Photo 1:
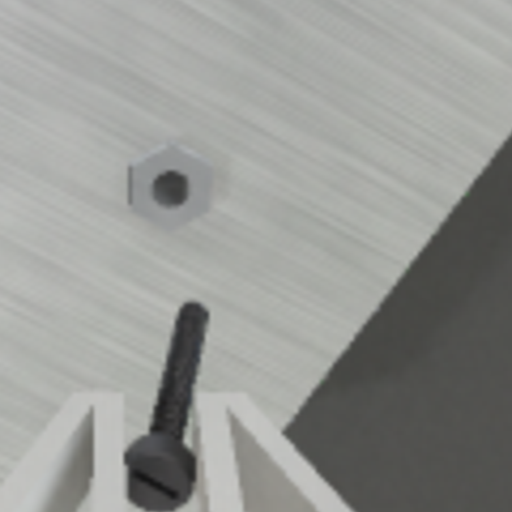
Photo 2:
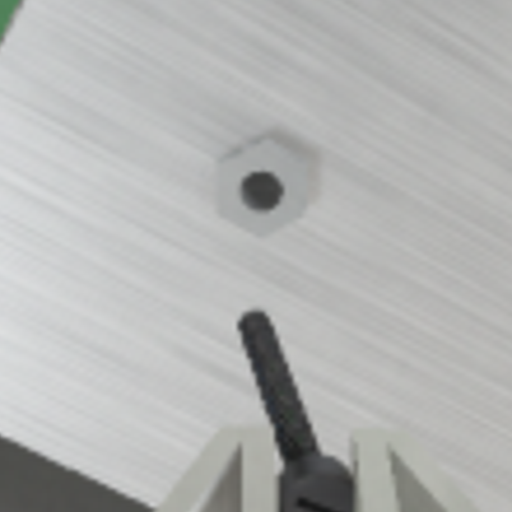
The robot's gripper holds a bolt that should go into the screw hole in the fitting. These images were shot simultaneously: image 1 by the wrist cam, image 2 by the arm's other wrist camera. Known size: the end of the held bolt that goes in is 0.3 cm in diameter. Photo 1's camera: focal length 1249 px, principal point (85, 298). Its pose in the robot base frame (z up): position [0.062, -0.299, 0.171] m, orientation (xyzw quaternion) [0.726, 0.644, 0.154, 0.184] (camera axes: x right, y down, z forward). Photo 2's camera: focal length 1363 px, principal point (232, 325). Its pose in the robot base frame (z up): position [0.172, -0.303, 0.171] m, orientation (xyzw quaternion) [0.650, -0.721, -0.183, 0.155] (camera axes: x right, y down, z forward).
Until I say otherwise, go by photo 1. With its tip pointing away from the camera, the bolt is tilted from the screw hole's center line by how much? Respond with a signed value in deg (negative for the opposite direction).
1

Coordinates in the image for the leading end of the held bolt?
(193, 313)

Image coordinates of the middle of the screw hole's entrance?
(170, 189)

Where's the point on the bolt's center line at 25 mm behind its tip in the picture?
(159, 467)

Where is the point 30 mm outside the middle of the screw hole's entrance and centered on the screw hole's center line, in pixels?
(185, 314)

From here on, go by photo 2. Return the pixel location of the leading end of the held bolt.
(254, 323)

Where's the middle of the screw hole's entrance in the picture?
(261, 191)

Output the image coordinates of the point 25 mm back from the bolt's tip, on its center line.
(313, 491)

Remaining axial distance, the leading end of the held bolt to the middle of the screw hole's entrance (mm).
29.8 mm

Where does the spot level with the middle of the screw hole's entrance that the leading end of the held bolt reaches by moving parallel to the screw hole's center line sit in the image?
(254, 191)

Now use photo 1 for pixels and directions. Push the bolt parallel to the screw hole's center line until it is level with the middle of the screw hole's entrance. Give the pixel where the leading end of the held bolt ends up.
(177, 189)
